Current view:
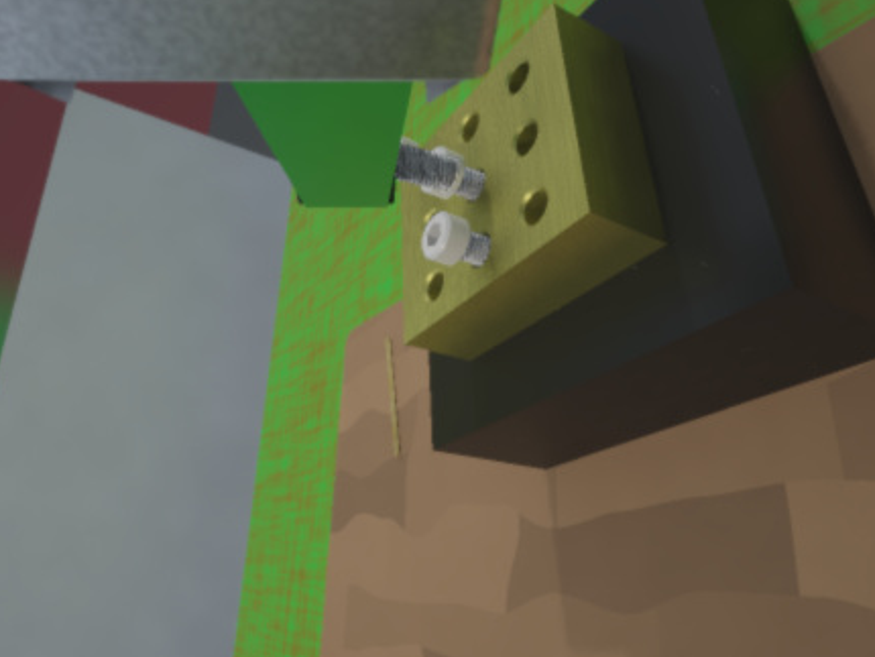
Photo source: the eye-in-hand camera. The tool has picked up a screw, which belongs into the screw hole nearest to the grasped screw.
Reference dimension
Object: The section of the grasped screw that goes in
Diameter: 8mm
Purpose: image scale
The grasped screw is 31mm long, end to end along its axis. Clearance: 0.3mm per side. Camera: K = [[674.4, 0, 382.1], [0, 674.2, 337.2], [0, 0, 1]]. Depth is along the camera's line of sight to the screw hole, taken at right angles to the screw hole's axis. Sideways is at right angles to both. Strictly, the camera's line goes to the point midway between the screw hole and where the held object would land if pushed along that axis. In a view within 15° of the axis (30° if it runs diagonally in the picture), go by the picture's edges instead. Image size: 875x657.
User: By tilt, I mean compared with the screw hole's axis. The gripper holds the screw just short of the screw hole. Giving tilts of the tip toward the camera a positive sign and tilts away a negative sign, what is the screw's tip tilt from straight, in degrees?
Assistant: +7°

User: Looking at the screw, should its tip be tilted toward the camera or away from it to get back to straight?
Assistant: away

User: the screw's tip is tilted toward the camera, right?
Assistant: yes

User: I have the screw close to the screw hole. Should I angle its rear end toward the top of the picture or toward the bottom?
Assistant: Top
